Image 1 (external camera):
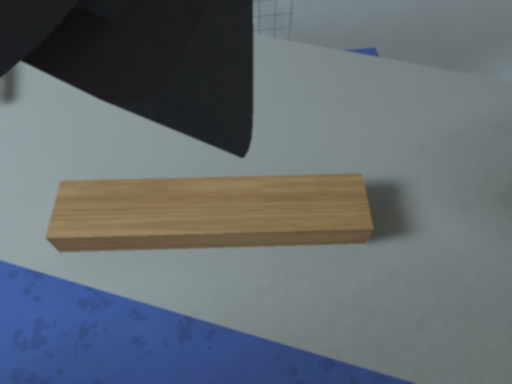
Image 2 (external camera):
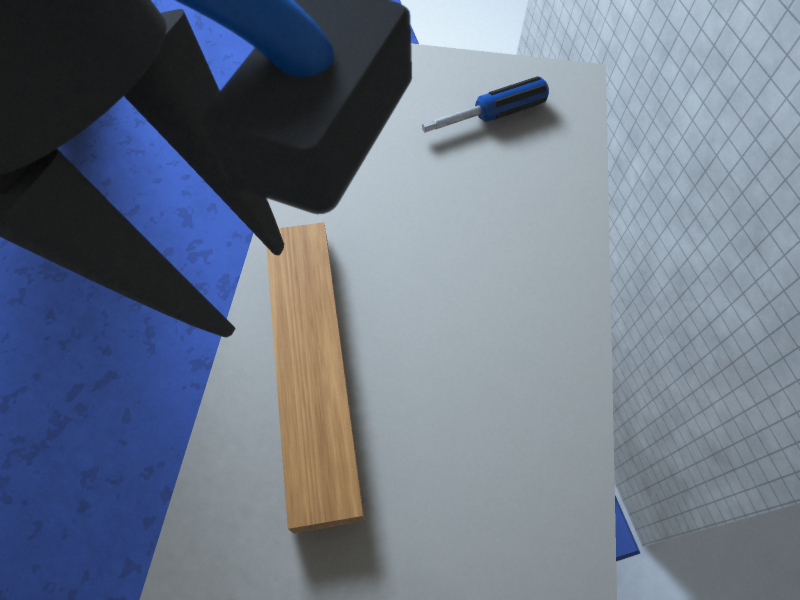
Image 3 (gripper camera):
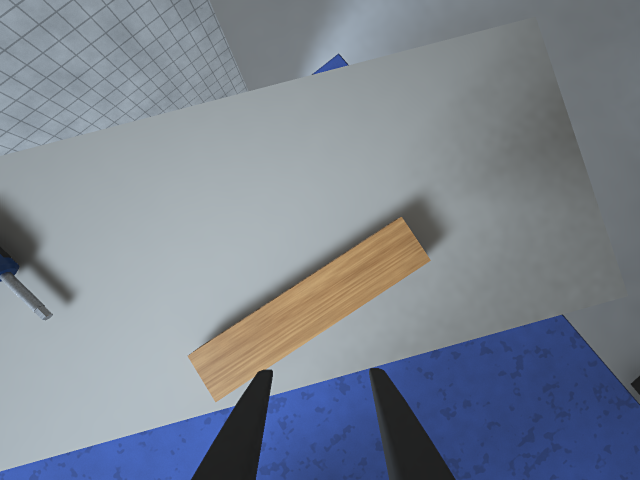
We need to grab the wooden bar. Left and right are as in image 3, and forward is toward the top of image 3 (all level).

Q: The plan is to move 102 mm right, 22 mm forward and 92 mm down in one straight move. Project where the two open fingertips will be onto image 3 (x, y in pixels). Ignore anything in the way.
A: (423, 294) and (478, 293)

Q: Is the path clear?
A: Yes
